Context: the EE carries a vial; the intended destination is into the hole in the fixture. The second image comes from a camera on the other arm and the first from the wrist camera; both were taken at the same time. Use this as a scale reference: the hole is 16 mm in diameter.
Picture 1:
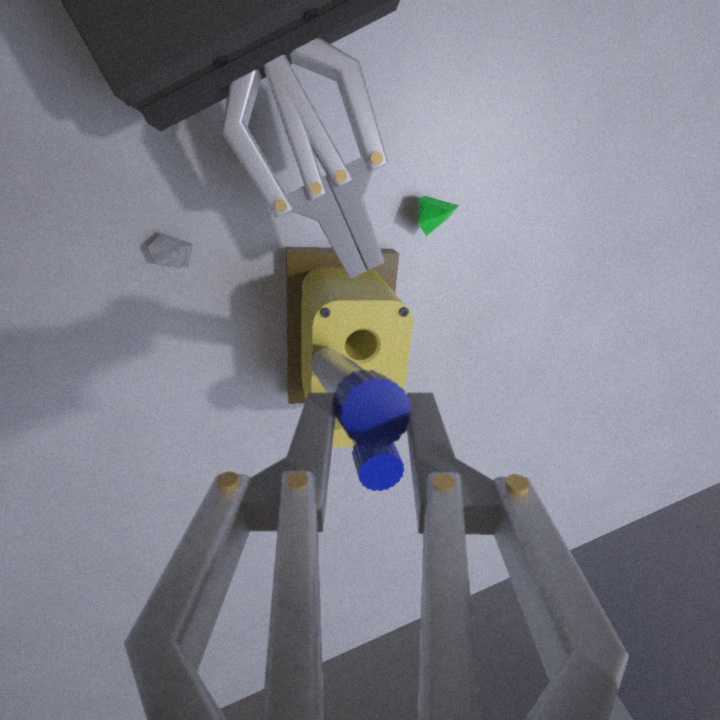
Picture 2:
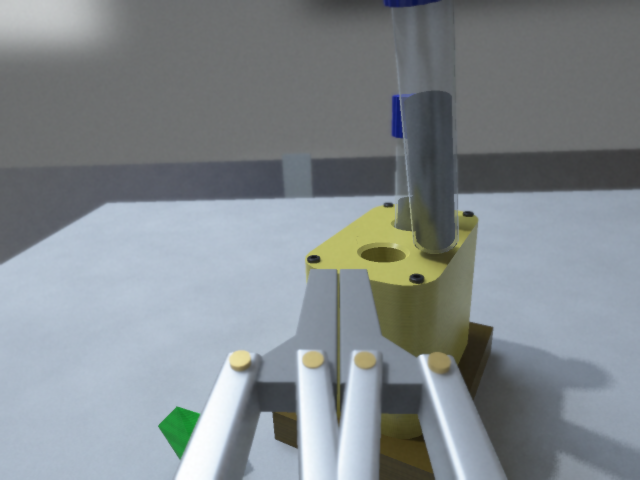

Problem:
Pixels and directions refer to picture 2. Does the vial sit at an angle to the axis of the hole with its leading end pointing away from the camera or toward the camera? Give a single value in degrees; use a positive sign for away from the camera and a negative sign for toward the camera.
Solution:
17

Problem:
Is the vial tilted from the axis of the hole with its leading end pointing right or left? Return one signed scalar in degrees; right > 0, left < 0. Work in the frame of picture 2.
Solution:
6

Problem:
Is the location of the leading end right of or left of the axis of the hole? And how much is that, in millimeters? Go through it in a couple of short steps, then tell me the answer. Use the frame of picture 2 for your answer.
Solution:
Leading end at [435, 241], hole at [383, 251]
Gap along the axis ≈ 4.4 mm
Pushed straight in, it lands at [434, 252]
Its miss has a component of 51.7 px right
Scale that way ≈ 2.88 px/mm
Offset = 51.7 / 2.88 = 18.0 mm
=> Right, 18.0 mm
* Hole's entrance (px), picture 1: [361, 346]
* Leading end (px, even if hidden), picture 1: [327, 363]
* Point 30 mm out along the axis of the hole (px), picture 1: [376, 375]
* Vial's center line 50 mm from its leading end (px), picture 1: [347, 383]
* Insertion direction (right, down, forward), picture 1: [-0.18, -0.44, 0.88]
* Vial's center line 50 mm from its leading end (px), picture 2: [427, 102]
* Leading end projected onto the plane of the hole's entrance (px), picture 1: [326, 359]

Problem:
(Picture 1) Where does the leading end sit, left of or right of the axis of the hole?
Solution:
Left

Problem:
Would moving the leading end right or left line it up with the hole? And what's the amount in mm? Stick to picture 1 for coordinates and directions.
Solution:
Right, 18.0 mm
